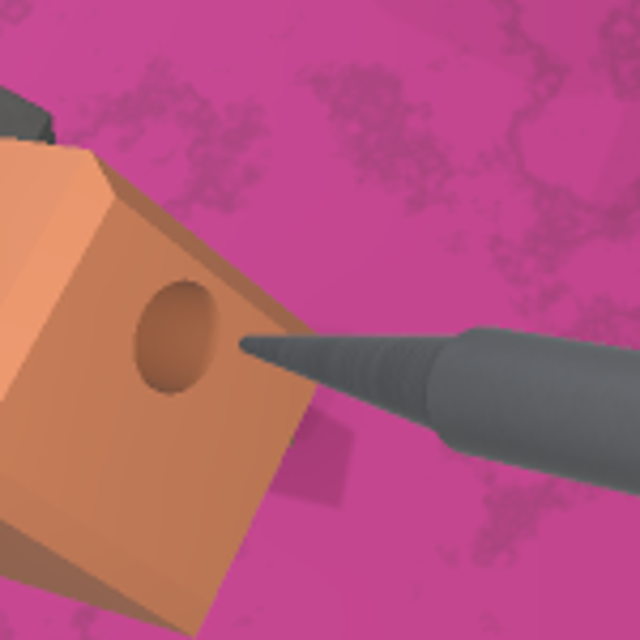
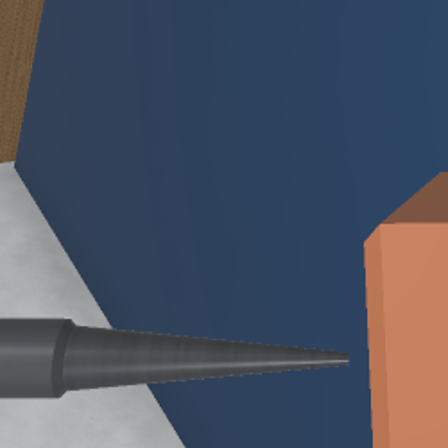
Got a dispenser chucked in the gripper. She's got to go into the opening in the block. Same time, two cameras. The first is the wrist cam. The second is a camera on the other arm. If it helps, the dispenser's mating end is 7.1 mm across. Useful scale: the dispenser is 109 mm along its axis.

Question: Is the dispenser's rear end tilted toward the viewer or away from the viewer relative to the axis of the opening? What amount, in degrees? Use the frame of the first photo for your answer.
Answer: 15° toward
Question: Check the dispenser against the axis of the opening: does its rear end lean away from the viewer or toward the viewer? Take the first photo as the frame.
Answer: toward
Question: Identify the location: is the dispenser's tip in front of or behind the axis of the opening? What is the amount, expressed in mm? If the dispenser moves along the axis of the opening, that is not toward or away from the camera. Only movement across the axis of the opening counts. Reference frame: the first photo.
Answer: 1.5 mm behind
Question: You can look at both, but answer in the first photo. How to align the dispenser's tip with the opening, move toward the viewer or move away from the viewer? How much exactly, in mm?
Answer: 1.5 mm toward
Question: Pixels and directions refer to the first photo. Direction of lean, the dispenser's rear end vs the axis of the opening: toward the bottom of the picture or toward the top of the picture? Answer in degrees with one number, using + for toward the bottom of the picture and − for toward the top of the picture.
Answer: 0
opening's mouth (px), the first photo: (178, 337)
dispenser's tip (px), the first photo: (247, 344)
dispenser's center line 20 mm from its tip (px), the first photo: (382, 371)
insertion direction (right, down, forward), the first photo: [-0.81, -0.02, 0.58]
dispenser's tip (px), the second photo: (348, 358)
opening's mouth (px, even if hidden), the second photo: (397, 354)
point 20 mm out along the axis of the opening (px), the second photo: (234, 353)
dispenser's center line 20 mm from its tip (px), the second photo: (175, 358)
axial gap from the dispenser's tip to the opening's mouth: 6.3 mm
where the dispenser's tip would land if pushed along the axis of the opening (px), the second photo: (400, 358)
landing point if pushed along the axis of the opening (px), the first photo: (193, 333)
